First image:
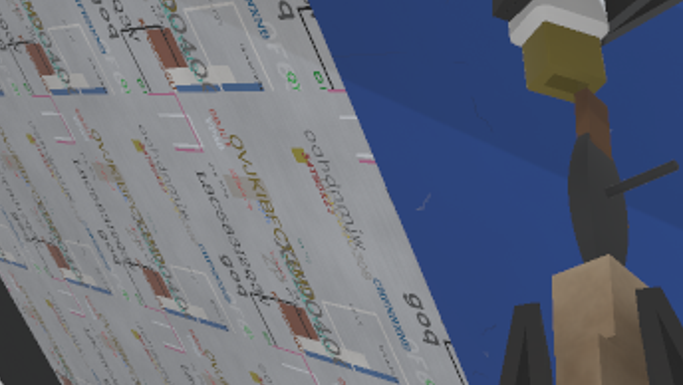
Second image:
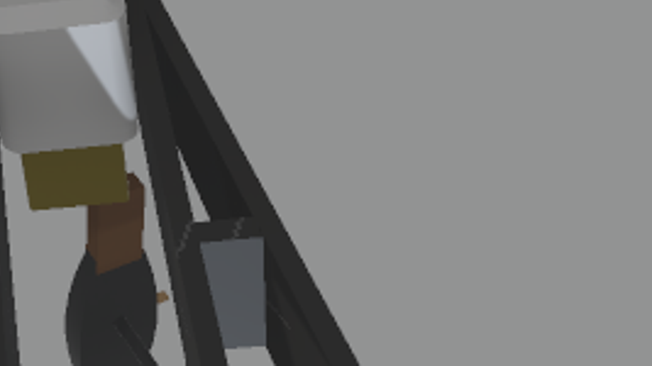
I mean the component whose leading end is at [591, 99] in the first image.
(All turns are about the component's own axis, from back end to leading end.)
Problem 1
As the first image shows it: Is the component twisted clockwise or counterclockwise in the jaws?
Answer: counterclockwise
